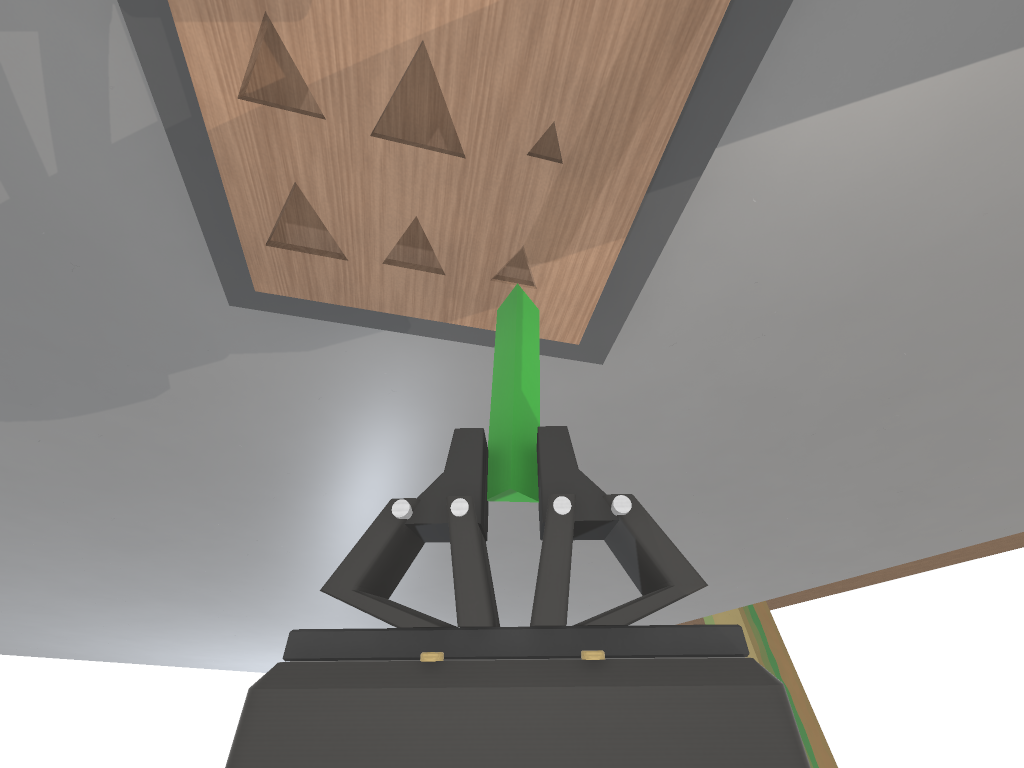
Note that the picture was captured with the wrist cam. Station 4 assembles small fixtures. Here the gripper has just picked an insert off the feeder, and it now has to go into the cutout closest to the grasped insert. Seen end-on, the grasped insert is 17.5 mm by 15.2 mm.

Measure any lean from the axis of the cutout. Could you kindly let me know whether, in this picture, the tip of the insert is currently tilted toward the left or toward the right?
The tip is tilted toward the right.
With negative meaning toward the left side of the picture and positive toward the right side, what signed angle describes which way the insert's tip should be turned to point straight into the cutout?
-3°
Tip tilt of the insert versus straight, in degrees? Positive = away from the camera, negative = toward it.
-14°
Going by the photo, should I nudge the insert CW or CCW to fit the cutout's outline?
Nudge it 14° CW.
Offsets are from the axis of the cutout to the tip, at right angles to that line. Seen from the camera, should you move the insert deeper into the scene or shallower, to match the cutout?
Shallower
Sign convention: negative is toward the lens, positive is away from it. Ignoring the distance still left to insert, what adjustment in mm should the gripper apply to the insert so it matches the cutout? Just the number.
-8
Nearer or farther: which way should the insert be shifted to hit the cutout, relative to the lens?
Nearer
